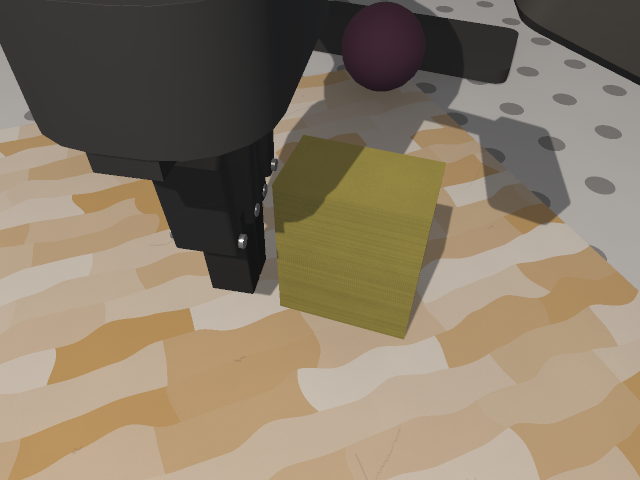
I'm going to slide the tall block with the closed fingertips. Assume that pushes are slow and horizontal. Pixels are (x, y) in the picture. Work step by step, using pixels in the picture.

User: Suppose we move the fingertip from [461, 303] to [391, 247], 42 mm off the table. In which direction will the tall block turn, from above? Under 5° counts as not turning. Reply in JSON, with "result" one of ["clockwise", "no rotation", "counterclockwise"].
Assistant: Center of mass: [355, 240]
Looking along the push, its line passes 1 mm left of the center of mass.
That leaves almost no lever to turn it.
Answer: {"result": "no rotation"}
